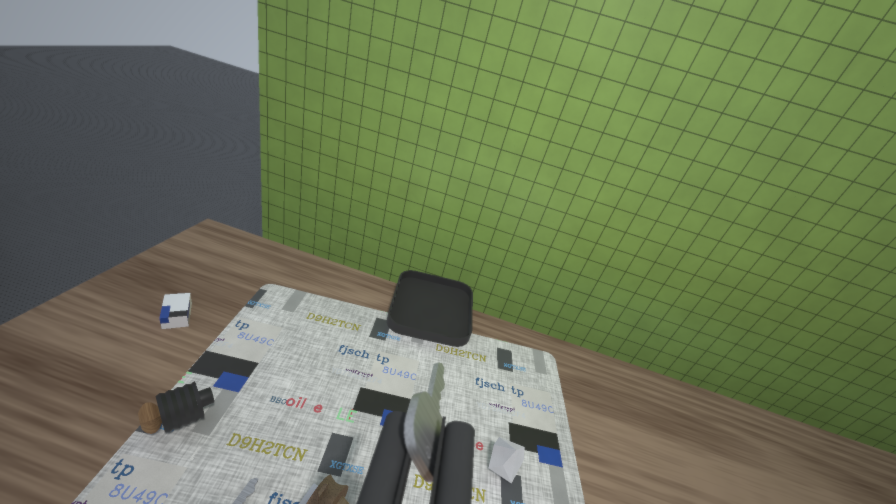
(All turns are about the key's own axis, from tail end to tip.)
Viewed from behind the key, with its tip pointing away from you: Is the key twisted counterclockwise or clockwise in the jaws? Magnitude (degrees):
29 deg counterclockwise
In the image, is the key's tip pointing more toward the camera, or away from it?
away
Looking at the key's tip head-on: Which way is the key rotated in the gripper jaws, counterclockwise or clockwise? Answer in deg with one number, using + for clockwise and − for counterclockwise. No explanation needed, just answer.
+29
